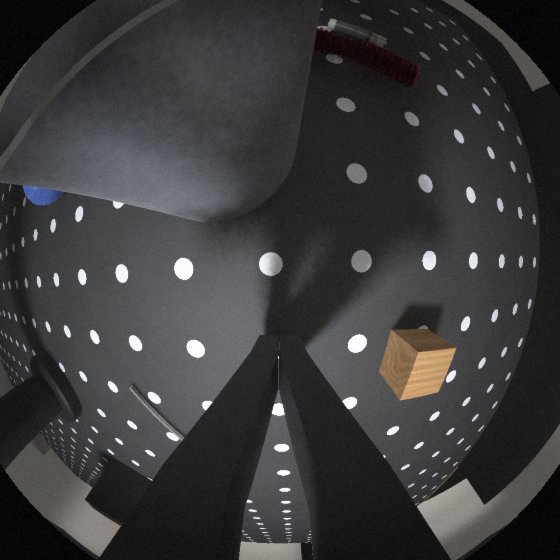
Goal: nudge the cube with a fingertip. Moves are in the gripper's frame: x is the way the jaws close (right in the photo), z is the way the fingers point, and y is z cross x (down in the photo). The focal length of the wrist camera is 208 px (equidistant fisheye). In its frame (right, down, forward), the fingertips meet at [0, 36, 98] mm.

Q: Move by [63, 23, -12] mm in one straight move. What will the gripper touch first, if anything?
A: The cube

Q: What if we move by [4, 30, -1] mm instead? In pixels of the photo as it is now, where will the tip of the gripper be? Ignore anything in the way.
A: [285, 399]

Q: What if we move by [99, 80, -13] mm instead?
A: [412, 441]
